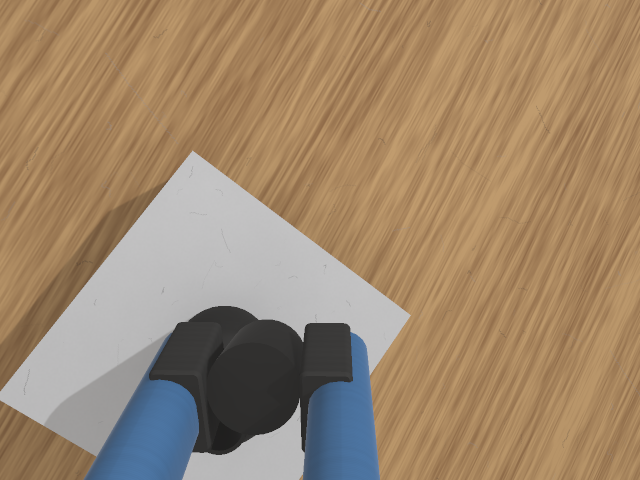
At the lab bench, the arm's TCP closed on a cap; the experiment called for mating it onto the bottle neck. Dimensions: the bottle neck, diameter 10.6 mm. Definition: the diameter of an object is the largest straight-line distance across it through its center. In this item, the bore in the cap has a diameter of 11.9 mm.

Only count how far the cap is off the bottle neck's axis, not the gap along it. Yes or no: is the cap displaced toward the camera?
Yes
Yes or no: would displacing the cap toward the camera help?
No
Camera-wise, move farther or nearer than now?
Farther
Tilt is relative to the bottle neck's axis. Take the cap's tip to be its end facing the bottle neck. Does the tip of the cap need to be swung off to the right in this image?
No.
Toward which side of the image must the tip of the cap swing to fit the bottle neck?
Left
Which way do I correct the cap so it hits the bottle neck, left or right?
left
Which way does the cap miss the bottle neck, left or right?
right
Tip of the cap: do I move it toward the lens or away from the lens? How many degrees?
Away from the lens, 2°
